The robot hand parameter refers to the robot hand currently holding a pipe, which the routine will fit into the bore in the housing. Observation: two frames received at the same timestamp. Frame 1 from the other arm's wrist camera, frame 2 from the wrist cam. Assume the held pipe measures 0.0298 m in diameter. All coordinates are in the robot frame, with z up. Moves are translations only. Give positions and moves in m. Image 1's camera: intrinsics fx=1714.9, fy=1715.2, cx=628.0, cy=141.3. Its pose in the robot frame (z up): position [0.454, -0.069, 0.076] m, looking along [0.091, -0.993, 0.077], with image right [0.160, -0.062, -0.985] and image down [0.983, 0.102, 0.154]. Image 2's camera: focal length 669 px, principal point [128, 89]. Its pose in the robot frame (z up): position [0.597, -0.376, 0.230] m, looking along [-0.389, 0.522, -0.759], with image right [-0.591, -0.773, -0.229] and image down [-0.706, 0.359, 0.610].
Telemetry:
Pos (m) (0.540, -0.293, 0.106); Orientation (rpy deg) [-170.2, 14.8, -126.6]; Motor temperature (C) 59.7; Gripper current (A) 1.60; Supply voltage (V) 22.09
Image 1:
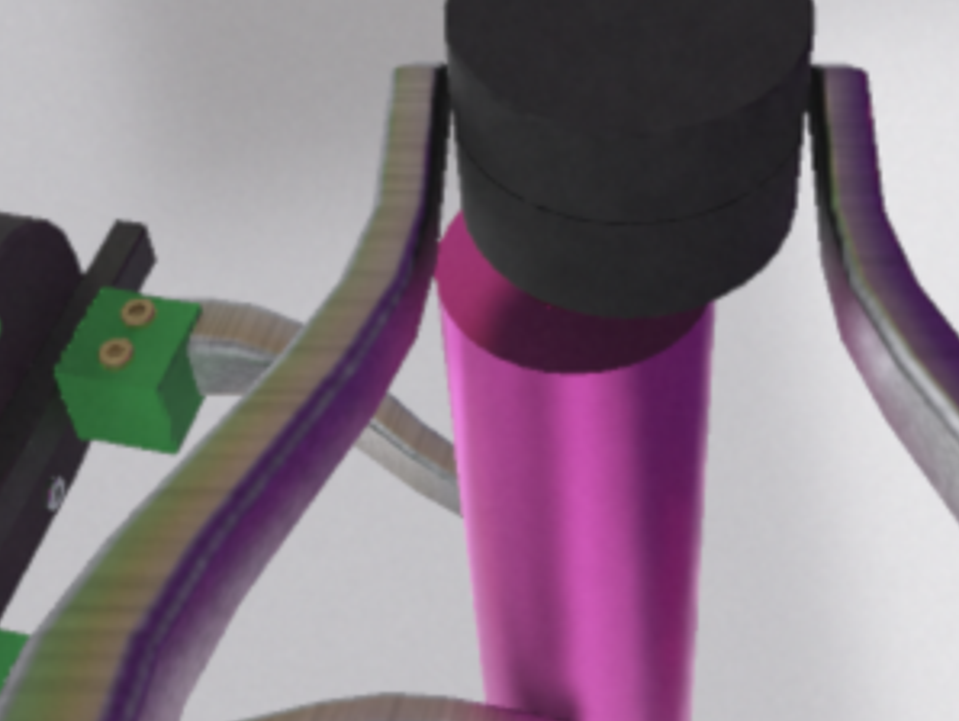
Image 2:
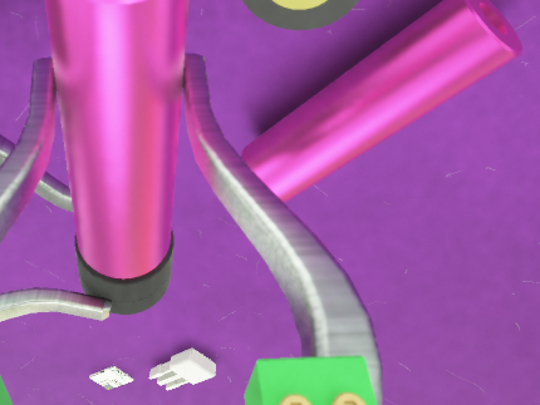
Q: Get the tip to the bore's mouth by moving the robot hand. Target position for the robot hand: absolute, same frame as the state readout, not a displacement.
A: (0.532, -0.285, 0.099)
